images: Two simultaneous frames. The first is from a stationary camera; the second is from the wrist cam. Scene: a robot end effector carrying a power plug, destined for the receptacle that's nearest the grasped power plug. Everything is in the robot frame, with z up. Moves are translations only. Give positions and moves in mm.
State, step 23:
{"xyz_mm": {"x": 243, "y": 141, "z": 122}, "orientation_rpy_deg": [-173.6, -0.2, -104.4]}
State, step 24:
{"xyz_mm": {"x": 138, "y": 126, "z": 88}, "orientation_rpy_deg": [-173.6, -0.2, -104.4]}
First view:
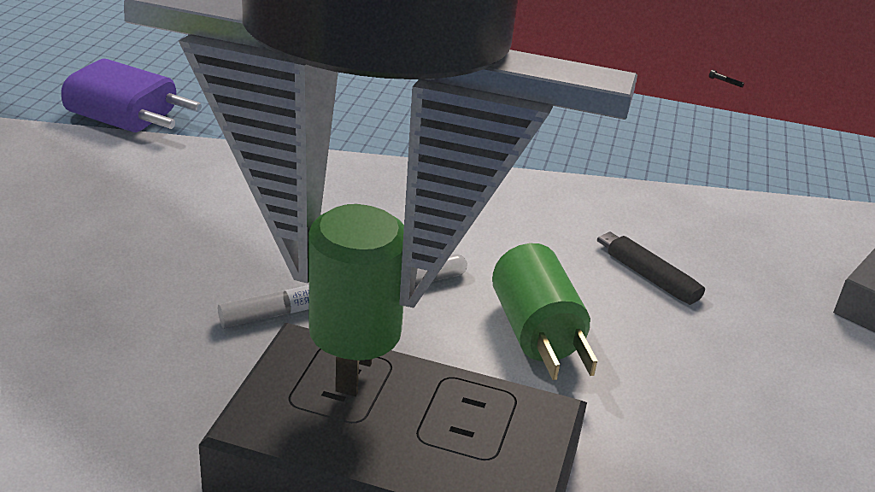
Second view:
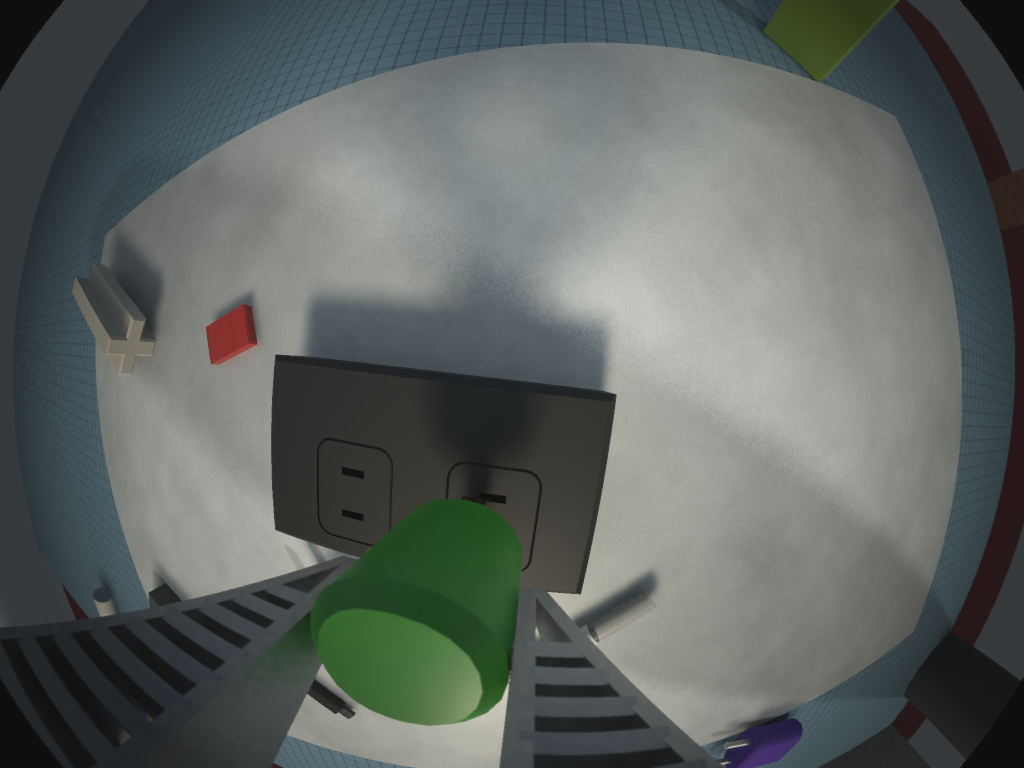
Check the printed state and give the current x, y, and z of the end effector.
{"x": 138, "y": 126, "z": 88}
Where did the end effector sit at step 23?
{"x": 243, "y": 141, "z": 122}
